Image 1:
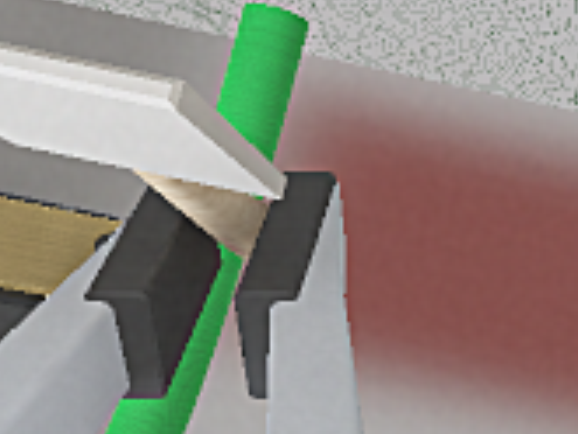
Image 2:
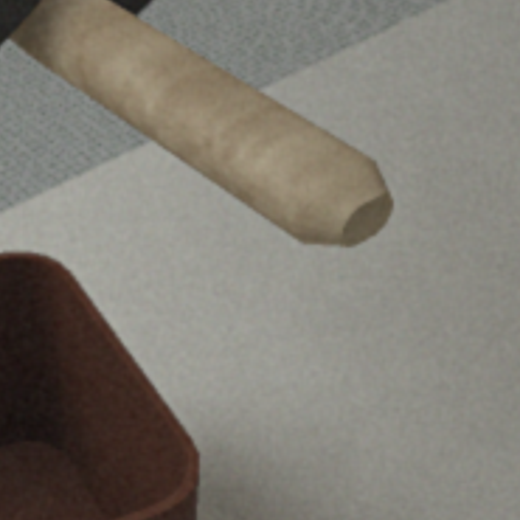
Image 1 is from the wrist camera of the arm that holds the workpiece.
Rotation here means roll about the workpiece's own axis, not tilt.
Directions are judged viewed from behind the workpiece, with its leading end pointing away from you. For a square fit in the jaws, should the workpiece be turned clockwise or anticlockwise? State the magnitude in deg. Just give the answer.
anticlockwise, 12 degrees
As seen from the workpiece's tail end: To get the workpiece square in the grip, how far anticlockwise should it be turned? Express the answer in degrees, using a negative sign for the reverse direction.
12
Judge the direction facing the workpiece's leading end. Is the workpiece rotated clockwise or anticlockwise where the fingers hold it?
anticlockwise
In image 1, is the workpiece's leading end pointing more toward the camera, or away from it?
away
